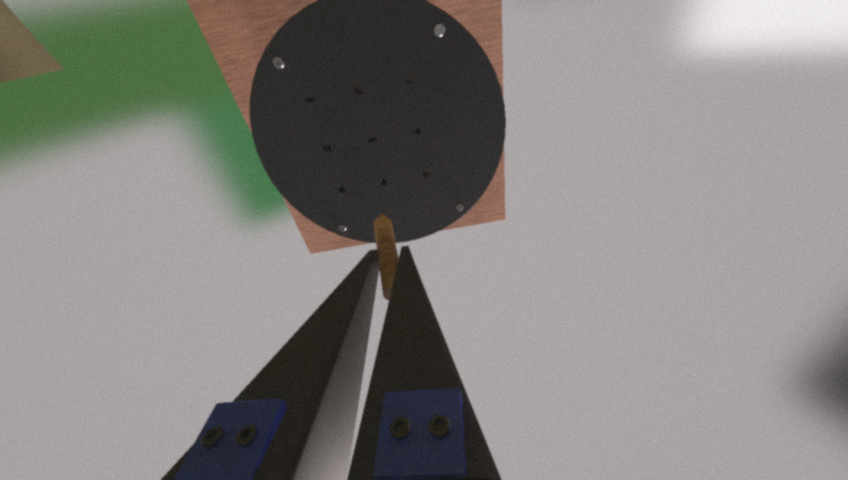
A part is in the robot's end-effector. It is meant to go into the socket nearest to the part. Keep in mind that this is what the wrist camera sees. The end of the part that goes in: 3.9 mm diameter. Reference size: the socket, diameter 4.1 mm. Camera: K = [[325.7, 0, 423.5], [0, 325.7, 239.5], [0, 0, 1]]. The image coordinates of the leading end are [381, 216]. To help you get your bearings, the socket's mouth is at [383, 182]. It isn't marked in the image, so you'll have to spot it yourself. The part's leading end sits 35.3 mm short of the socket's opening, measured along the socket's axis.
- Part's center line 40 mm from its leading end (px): [389, 266]
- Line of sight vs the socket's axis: 27°
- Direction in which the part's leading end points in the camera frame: [-0.19, -0.61, 0.77]
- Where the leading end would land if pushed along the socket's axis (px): [383, 186]
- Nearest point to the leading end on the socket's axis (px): [381, 212]
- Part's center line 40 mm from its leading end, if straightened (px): [378, 265]

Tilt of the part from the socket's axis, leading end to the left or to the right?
Left

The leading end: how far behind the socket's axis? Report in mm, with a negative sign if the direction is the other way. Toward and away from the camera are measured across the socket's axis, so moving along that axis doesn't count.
2.8

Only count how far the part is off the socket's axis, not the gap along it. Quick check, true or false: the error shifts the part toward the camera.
False
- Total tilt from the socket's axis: 7°
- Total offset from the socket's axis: 2.8 mm
